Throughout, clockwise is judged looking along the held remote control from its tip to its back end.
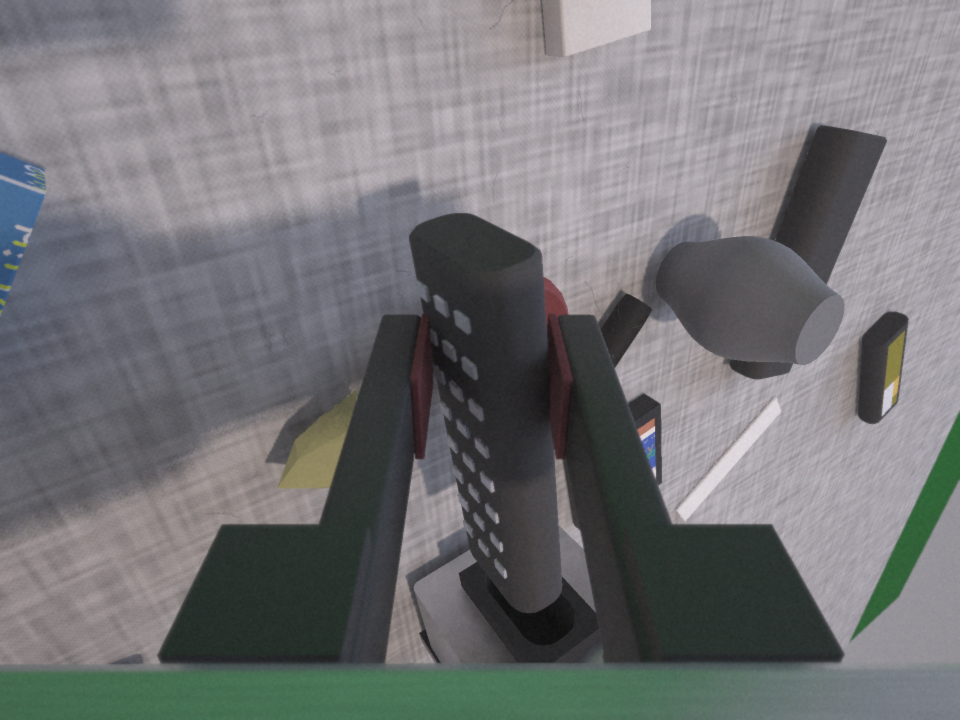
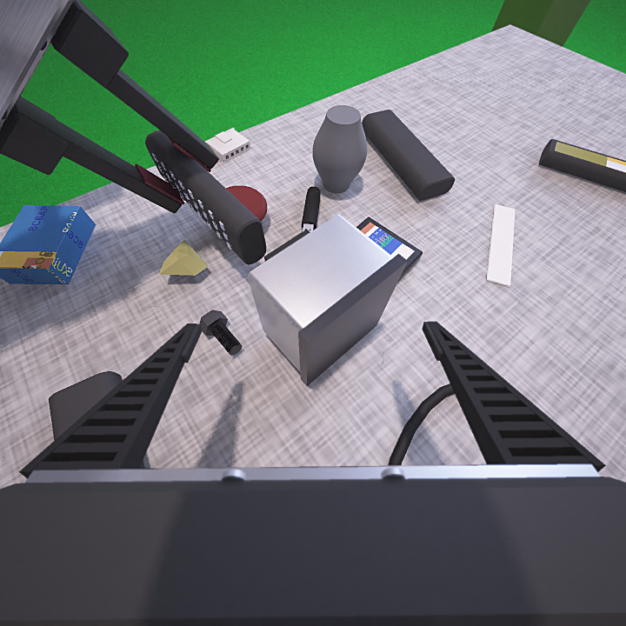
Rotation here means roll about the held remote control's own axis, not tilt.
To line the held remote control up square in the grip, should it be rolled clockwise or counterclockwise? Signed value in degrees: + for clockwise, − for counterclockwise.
-32
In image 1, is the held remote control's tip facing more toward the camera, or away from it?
away
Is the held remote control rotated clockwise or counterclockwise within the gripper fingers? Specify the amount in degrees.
clockwise, 32 degrees
